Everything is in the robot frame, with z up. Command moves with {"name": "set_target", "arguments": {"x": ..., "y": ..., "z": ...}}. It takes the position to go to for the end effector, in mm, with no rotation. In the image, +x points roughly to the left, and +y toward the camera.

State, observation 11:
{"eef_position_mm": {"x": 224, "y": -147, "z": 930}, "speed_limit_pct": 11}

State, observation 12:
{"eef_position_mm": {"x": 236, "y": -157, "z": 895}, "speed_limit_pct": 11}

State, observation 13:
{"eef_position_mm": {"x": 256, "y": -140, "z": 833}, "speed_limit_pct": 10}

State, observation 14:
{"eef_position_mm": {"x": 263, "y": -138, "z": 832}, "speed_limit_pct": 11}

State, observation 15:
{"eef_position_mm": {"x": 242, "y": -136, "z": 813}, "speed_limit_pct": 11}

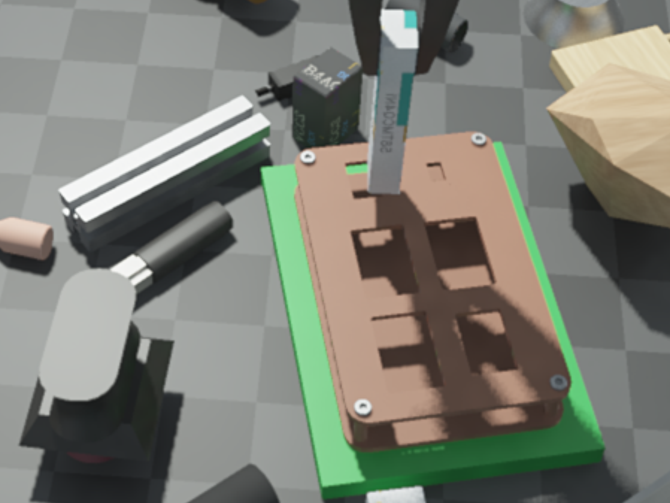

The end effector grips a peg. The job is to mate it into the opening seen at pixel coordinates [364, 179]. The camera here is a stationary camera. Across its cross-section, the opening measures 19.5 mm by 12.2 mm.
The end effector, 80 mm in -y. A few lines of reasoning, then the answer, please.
Now at {"x": 242, "y": -136, "z": 813}
Move by {"x": 0, "y": -80, "z": 0}
x: 242 + 0 = 242
y: -136 - 80 = -216
z: 813 + 0 = 813
=> {"name": "set_target", "arguments": {"x": 242, "y": -216, "z": 813}}

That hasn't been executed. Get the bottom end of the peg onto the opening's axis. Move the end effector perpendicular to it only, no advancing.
{"name": "set_target", "arguments": {"x": 249, "y": -144, "z": 813}}

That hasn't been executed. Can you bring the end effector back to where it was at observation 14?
{"name": "set_target", "arguments": {"x": 263, "y": -138, "z": 832}}
